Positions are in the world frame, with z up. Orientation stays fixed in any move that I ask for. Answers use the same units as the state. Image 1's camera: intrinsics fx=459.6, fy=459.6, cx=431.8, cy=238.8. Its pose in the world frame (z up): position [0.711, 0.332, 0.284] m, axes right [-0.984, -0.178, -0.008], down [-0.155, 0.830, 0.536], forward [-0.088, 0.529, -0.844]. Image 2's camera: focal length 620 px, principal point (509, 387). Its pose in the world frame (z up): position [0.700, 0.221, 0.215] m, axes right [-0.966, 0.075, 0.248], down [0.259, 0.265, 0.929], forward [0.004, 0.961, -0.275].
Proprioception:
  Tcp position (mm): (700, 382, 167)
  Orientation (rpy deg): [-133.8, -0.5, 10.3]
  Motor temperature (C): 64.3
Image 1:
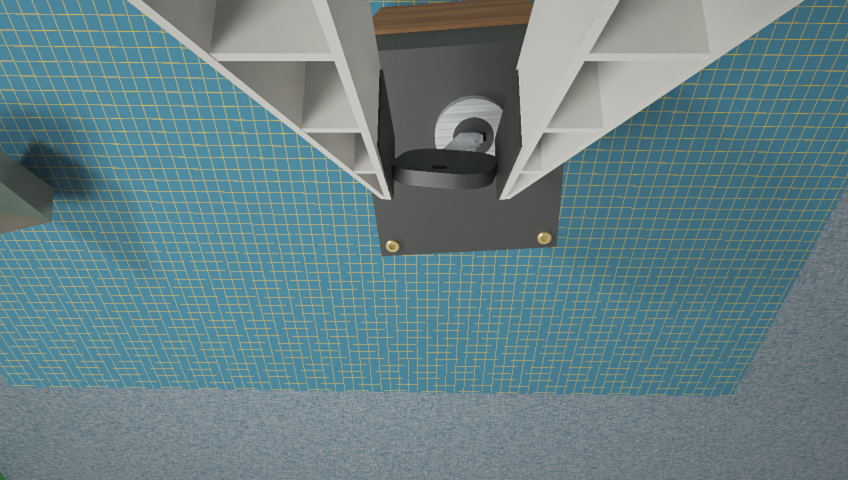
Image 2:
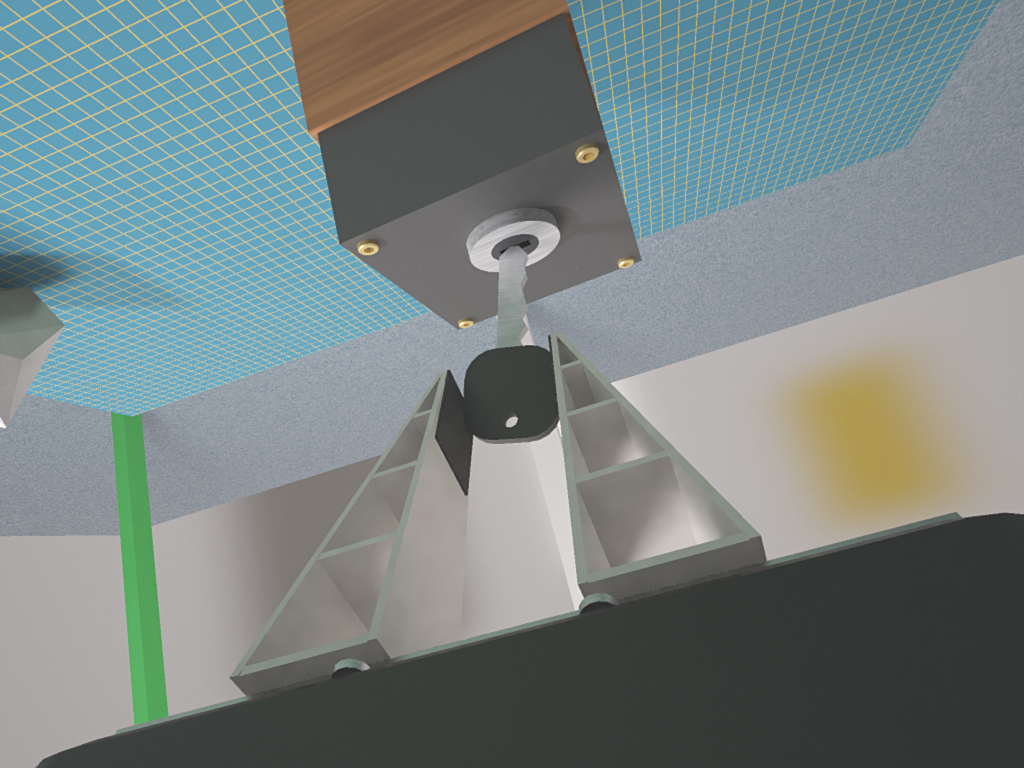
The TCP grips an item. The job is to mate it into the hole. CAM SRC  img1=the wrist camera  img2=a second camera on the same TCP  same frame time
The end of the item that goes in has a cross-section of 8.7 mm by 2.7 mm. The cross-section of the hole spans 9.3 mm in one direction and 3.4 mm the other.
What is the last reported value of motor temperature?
64.3 C
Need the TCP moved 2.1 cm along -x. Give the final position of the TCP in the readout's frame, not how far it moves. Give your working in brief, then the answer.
Now at (700, 382, 167)
Move by (-21, 0, 0)
x: 700 - 21 = 679
y: 382 + 0 = 382
z: 167 + 0 = 167
Final answer: (679, 382, 167)
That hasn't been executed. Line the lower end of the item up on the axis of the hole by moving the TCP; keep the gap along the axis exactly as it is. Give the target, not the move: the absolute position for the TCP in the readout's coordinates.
(700, 383, 167)
